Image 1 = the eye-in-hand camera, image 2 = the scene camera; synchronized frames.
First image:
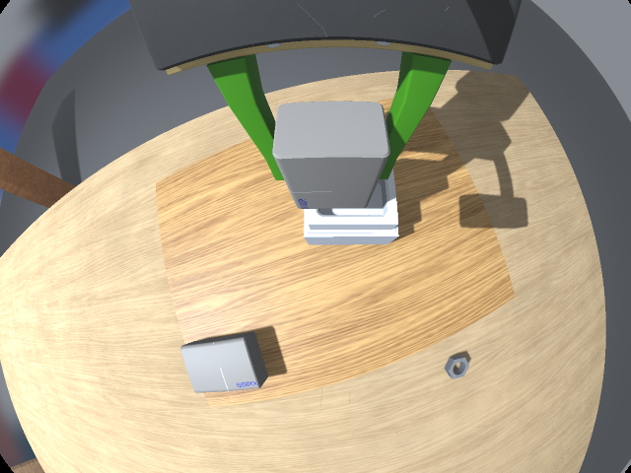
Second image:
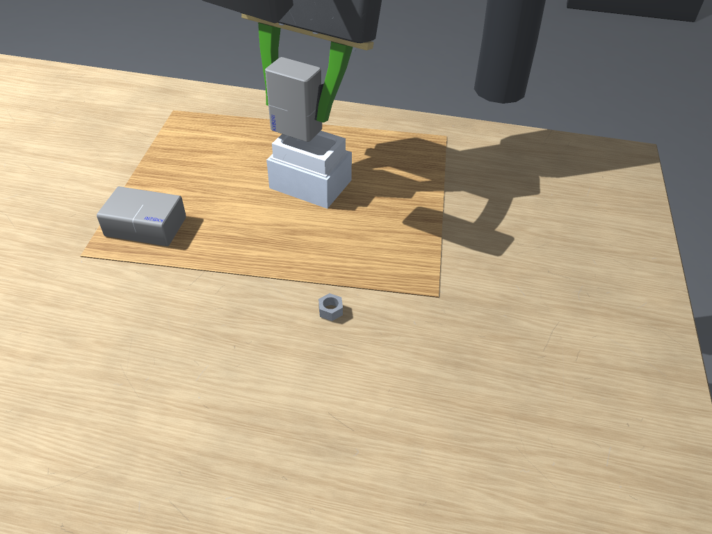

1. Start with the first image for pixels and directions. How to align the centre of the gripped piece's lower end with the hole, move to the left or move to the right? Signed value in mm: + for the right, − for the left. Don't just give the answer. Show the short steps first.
Bottom at [331, 187], hole at [352, 192]
Gap along the axis ≈ 8.3 mm
Pushed straight in, it lands at [331, 192]
Its miss has a component of 21.0 px to the left
Scale that way ≈ 1.52 px/mm
Offset = 21.0 / 1.52 = 13.8 mm
So: +13.8
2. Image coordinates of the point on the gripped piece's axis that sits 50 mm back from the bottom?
[331, 144]
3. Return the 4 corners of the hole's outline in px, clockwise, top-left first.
[318, 173], [384, 173], [388, 214], [318, 214]
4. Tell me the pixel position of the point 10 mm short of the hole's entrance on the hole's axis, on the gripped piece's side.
[354, 187]
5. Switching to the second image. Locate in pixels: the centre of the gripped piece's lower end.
[296, 129]
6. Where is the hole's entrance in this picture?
[309, 140]
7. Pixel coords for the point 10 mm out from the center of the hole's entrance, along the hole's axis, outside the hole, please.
[308, 132]
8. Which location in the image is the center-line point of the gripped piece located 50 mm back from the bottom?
[293, 82]
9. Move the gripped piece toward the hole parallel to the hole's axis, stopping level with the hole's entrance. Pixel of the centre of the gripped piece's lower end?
[296, 136]
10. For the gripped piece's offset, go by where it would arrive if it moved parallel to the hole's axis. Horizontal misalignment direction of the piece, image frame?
left
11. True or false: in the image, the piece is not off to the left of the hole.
False
